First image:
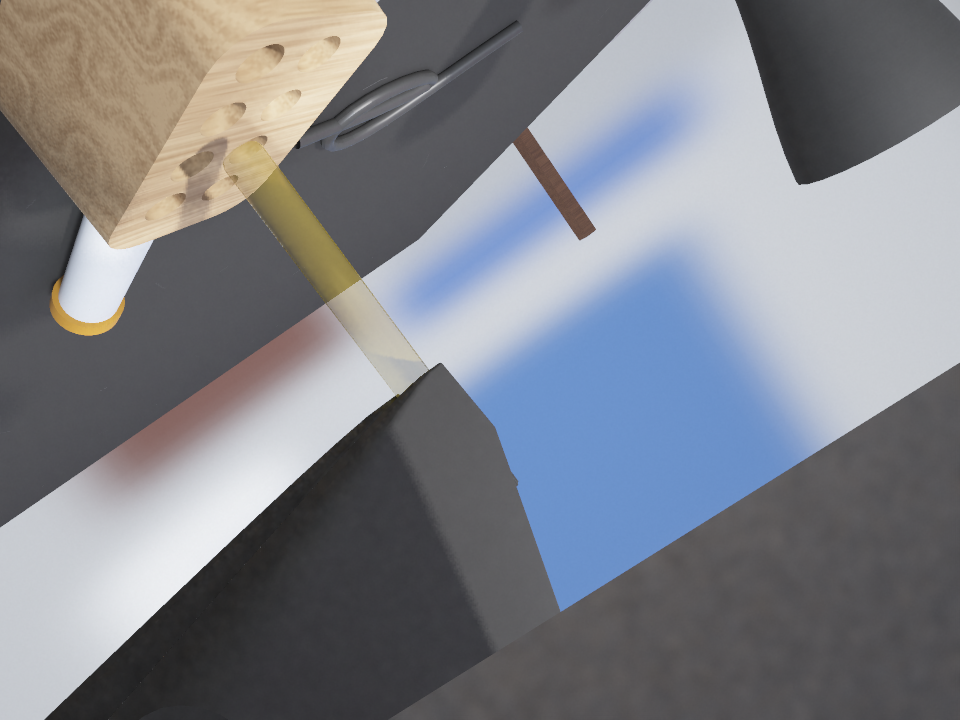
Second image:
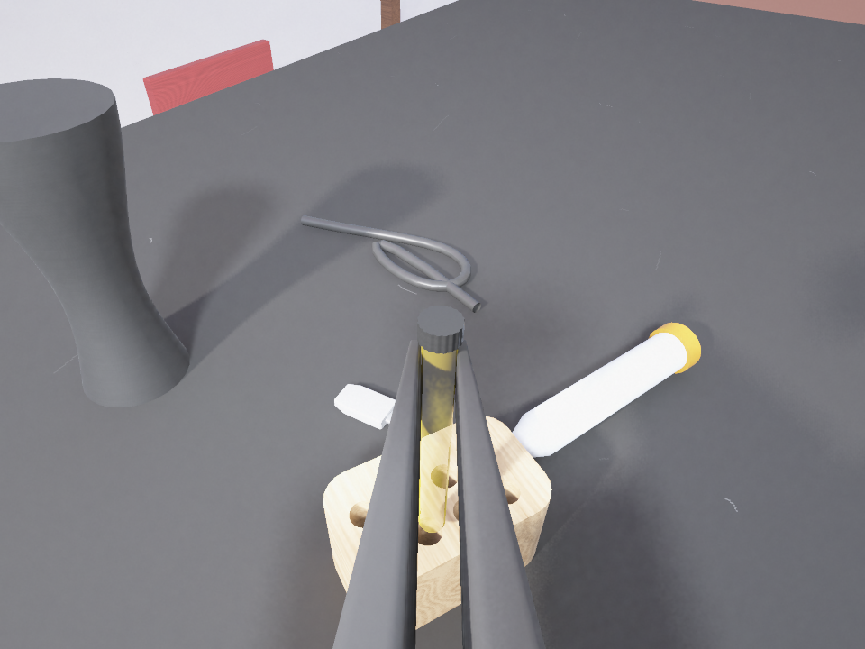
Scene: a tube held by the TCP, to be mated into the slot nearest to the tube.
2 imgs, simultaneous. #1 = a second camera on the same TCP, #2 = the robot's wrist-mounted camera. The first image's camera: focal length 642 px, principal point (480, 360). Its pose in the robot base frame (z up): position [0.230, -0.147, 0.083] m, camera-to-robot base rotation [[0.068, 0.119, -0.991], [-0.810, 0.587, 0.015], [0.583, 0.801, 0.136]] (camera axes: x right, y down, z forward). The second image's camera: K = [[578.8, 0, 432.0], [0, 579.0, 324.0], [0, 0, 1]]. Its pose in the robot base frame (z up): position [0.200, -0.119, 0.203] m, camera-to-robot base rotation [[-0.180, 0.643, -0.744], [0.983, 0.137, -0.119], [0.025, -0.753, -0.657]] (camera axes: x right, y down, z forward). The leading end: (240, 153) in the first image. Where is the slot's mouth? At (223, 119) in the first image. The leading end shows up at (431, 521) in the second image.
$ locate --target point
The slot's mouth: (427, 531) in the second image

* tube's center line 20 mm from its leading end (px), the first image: (309, 245)
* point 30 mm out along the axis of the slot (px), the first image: (326, 257)
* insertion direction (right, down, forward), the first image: [-0.58, -0.80, -0.14]
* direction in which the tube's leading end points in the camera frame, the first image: [-0.58, -0.80, -0.14]
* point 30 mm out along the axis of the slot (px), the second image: (429, 474)
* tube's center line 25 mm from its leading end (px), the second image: (434, 472)
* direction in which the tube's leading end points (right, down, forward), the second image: [-0.02, 0.75, 0.66]
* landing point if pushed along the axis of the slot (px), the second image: (431, 532)
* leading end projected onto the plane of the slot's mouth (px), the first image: (217, 123)
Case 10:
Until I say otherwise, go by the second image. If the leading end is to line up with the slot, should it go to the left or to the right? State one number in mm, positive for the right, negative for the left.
-1.2
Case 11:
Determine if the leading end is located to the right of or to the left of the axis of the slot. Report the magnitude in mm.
right, 1.2 mm
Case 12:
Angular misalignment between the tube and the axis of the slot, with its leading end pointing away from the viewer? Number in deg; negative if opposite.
0
